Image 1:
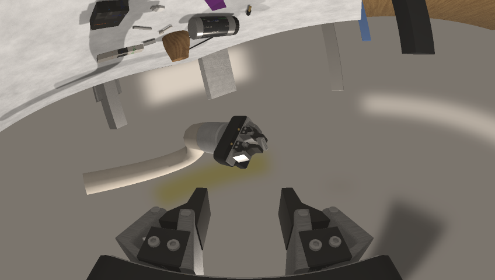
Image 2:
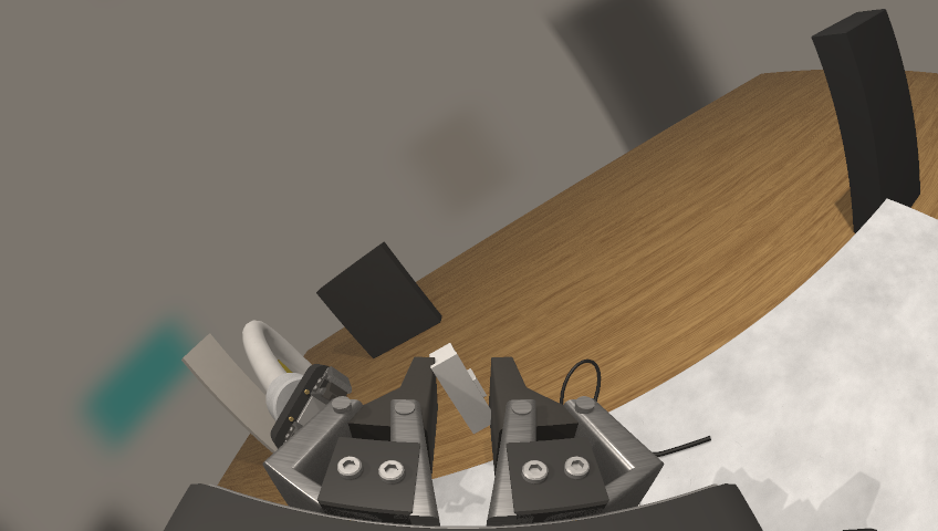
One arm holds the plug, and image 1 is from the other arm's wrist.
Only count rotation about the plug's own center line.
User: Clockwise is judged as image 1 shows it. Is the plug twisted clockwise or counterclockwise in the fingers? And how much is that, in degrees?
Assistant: clockwise, 28.8°

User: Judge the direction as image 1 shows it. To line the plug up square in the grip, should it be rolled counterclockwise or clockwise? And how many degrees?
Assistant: counterclockwise, 28.8°

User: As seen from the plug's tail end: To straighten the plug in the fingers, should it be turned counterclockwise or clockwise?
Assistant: clockwise
